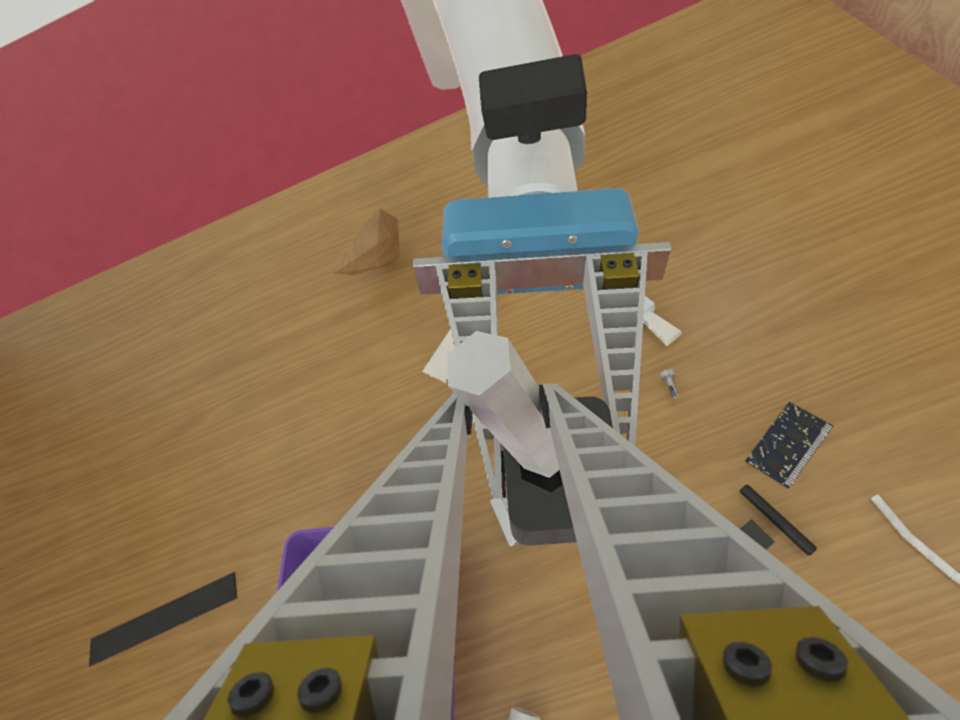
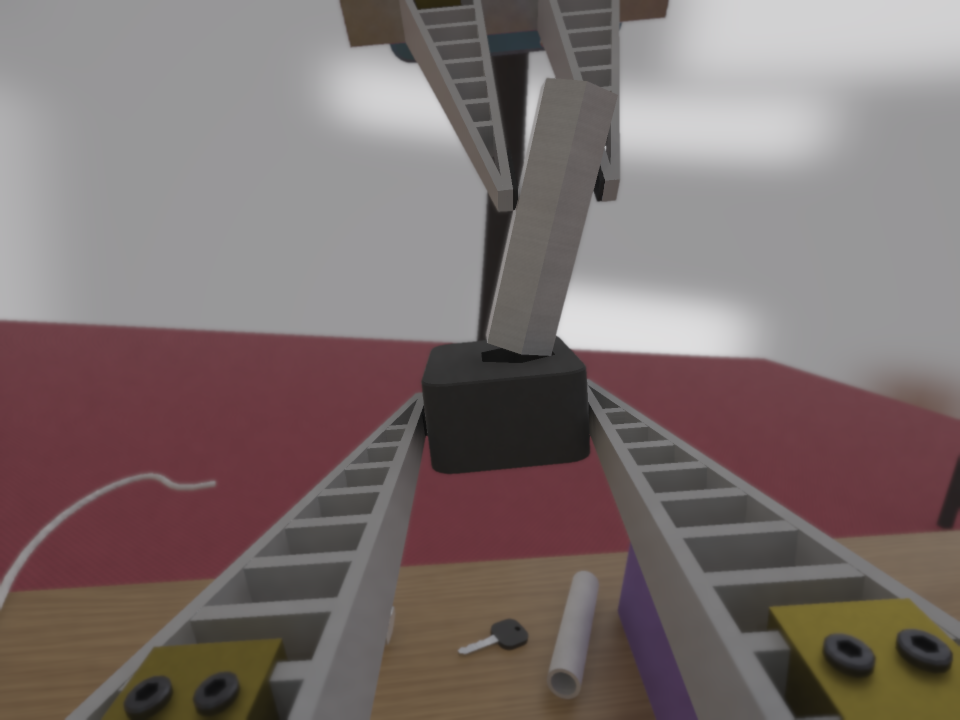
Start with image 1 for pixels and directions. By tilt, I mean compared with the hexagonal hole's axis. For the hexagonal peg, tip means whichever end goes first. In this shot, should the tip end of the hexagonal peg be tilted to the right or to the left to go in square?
It should be tilted to the left.

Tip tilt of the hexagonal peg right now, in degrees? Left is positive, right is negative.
-17°

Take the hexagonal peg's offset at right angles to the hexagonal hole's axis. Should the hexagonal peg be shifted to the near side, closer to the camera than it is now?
Yes

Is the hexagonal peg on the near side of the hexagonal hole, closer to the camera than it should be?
No

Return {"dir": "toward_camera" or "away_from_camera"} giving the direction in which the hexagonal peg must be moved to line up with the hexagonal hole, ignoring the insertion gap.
{"dir": "toward_camera"}

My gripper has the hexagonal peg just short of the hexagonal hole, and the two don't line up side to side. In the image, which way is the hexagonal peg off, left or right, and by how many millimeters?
Left, 1 mm

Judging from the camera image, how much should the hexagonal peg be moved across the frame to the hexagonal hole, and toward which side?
1 mm toward the right

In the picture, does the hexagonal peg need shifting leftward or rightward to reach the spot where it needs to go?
It needs shifting rightward.
